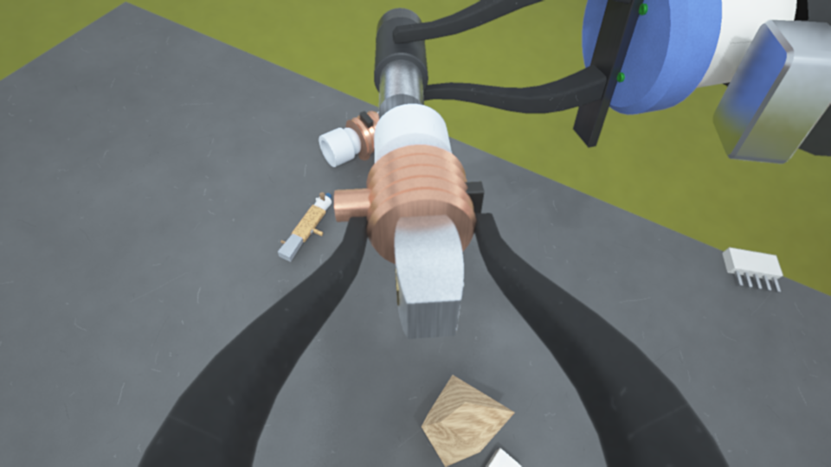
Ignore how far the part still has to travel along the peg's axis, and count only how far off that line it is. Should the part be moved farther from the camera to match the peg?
Yes

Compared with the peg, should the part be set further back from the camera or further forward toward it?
Further back

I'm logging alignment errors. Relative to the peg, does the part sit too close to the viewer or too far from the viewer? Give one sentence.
It sits too close to the viewer.

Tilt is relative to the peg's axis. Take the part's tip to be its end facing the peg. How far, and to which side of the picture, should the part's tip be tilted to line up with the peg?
3° to the right

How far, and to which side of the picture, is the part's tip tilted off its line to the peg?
3° to the left

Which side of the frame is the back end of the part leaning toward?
Right

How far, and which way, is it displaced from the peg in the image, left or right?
3.3 mm right

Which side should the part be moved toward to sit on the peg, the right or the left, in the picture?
left
